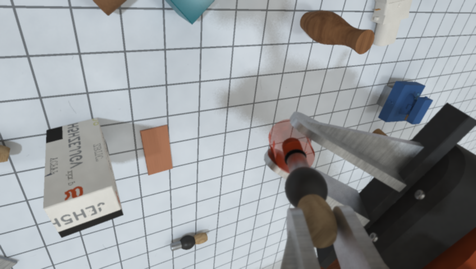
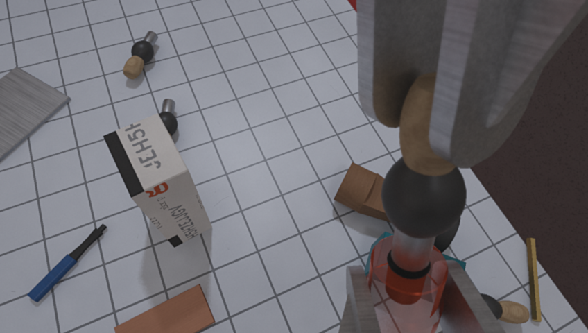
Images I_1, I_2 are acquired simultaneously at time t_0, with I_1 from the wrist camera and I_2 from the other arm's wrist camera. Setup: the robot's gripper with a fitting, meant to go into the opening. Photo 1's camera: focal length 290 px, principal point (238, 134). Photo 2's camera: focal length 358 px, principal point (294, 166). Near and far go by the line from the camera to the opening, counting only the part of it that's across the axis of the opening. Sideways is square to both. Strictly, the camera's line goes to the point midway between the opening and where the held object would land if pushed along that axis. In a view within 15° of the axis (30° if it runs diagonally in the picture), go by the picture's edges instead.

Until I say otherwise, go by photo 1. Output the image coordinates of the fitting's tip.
(296, 160)
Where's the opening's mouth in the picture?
(295, 158)
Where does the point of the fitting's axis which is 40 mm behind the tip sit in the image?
(315, 219)
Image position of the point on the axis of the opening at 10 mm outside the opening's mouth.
(299, 170)
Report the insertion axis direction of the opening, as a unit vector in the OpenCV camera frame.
[-0.01, -0.49, 0.87]
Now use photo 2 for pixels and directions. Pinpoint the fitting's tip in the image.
(409, 256)
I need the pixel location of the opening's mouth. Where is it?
(408, 261)
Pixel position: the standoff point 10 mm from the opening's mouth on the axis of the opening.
(413, 236)
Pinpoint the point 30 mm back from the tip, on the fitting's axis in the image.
(427, 166)
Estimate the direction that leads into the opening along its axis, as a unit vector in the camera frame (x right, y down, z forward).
[0.07, 0.80, 0.60]
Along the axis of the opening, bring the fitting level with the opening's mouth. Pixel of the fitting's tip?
(408, 261)
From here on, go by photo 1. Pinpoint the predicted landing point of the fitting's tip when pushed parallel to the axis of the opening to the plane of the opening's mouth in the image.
(295, 158)
